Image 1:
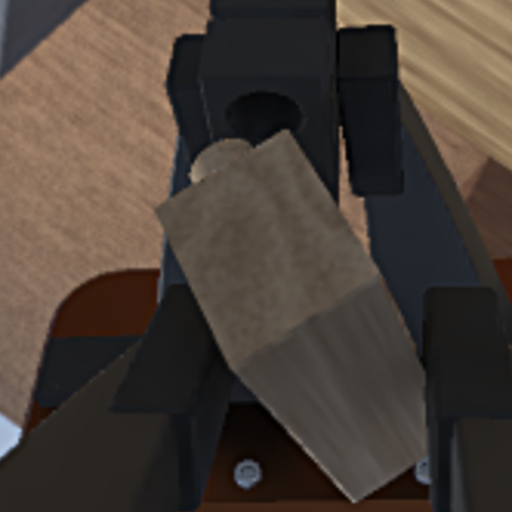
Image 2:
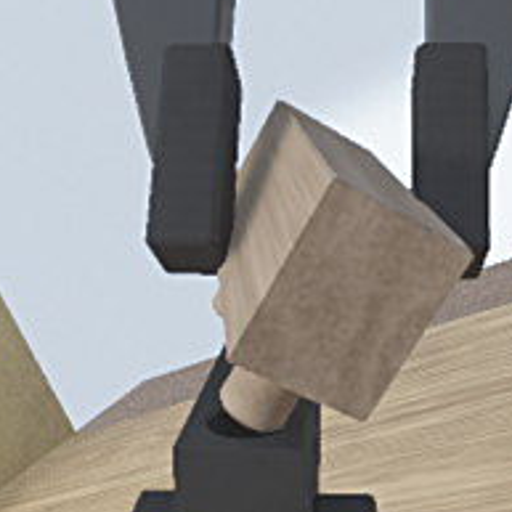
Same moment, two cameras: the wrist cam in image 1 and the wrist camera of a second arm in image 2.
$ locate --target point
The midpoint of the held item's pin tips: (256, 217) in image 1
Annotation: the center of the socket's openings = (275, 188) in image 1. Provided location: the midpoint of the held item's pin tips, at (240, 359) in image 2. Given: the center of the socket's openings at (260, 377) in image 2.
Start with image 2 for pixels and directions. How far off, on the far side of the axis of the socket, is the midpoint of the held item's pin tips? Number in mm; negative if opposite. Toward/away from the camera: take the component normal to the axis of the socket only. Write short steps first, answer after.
Image 2: leading end at (240, 359), socket at (260, 377)
Image 1: leading end at (256, 217), socket at (275, 188)
Let g be the gap along the axis, d the offset away from image 2's camera, and s the offset to the right in image 2
s ≈ -2.5 mm
In image 2 it looks 2.2 mm out along the axis: 0.93 g + 0.36 d = 2.2
In image 1 it looks 3.8 mm out along the axis: 0.81 g - 0.56 d - 0.15 s = 3.8
Solving: g = 3.0 mm, d = -1.7 mm
=> -1.7

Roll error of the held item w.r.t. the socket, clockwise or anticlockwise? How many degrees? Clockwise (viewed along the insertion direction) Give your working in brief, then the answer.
Across its leading end, its midline runs from (214, 347) to (266, 371)
Matched to the socket, that would run from (214, 345) to (266, 374)
So it's rolled about 13° anticlockwise
=> anticlockwise, 13°

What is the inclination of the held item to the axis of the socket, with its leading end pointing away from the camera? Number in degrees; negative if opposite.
+3

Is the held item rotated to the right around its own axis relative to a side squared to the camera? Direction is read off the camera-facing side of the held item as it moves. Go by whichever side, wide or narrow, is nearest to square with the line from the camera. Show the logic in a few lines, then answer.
Across its leading end, its midline runs from (214, 347) to (266, 371)
Square to the camera, that would run from (214, 344) to (266, 374)
So it's rolled about 16° to the right
=> yes

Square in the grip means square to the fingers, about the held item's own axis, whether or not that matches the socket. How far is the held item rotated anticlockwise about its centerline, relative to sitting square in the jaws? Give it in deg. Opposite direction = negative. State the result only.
+14

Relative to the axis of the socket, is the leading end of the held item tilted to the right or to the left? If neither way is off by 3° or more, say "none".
left

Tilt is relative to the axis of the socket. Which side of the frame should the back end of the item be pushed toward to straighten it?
Left
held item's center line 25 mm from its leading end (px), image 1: (350, 382)
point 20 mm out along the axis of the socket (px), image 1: (262, 334)
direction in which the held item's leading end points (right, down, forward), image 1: [-0.47, -0.63, 0.62]
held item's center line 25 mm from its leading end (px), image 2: (342, 186)
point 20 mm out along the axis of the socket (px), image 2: (260, 223)
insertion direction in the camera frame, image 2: [-0.01, 0.95, 0.30]
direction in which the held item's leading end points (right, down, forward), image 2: [-0.49, 0.82, 0.28]
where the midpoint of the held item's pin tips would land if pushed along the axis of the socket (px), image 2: (240, 382)
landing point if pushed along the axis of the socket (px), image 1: (258, 197)

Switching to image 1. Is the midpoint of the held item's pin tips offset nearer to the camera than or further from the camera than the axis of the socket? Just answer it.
further

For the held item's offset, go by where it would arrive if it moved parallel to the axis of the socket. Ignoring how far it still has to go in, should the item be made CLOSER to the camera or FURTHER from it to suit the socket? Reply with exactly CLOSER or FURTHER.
CLOSER

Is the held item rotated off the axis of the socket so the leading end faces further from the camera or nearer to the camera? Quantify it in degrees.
further, 6°
